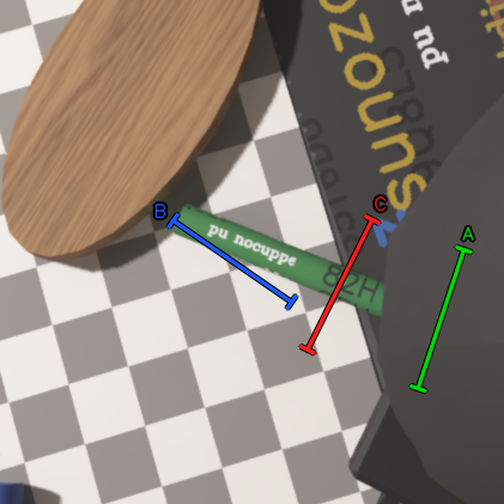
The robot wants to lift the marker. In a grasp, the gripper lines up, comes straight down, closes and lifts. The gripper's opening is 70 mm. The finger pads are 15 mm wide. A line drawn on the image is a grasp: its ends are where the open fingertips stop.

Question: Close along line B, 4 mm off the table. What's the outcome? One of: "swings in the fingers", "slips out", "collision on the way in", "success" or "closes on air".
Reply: slips out
